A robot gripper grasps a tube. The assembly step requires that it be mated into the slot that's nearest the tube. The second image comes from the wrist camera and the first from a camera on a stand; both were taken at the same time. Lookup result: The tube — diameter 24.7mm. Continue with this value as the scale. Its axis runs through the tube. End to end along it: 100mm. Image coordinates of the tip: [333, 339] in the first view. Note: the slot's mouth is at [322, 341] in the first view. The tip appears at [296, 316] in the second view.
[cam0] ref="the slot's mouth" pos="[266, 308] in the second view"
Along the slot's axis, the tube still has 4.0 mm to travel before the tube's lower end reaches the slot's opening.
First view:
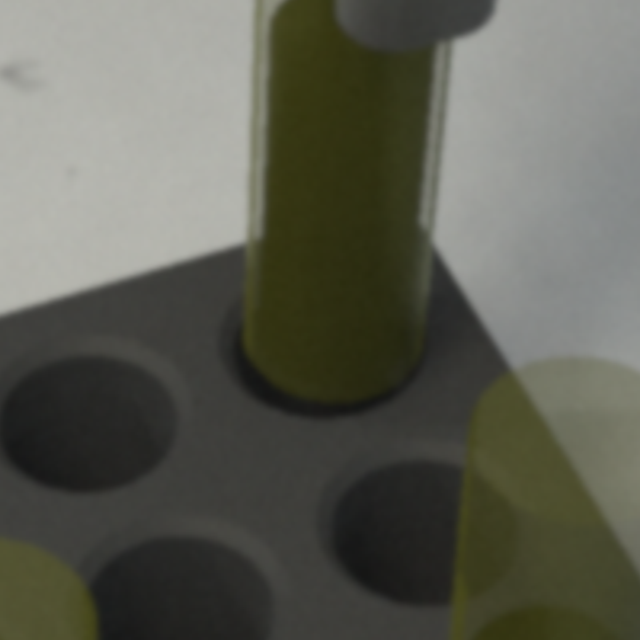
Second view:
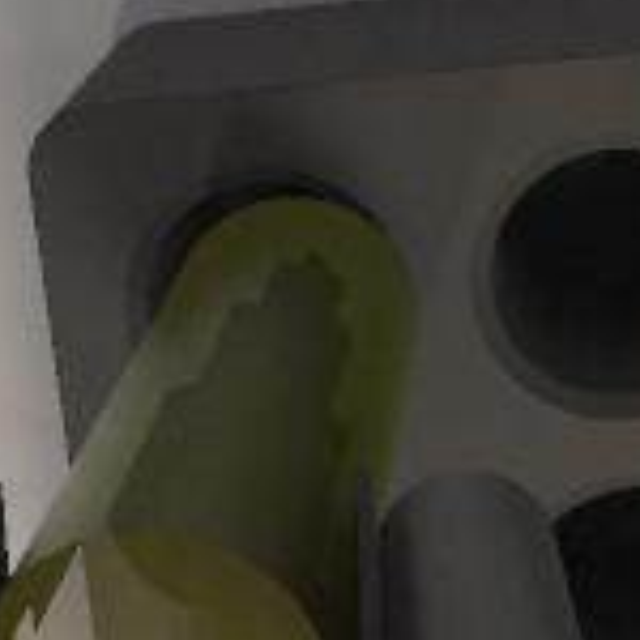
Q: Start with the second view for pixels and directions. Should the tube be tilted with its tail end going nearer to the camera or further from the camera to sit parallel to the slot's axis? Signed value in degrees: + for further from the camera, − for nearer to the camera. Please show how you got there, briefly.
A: Tip at [296, 316]
50 mm back along its center line: [239, 472]
If it were straight, that would be at [234, 483]
The difference has a component of 12.2 px nearer to the camera
At about 11.31 px/mm, that's 12.2 / 11.31 = 1.1 mm
Its tail end leans asin(1.1 / 50) = 1° that way, so its tip points further from the camera
Answer: 1

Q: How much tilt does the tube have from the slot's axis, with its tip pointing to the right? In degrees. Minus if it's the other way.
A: 0

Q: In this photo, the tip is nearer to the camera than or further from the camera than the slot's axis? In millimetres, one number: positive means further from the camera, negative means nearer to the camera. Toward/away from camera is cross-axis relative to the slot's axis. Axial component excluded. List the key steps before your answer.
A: The second view: tip at [296, 316], slot at [266, 308]
The first view: tip at [333, 339], slot at [322, 341]
Let g be the gap along the axis, d the offset away from the second view's camera, and s the offset to the right in the second view
s ≈ 3.2 mm
In the second view it looks -0.4 mm out along the axis: 0.29 g + 0.96 d - 0.02 s = -0.4
In the first view it looks 0.3 mm out along the axis: 0.68 g + 0.04 d - 0.74 s = 0.3
Solving: g = 4.0 mm, d = -1.6 mm
Answer: -1.6
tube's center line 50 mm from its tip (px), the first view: [350, 68]
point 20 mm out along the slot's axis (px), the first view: [325, 241]
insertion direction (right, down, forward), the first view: [0.04, 0.62, 0.78]
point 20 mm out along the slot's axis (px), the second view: [242, 366]
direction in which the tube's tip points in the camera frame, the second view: [0.16, -0.33, 0.93]
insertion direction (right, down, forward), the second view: [0.17, -0.34, 0.92]
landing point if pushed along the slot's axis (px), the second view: [300, 305]
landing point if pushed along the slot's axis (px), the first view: [332, 359]

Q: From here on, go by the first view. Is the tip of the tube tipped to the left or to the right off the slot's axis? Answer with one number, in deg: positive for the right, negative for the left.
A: -1
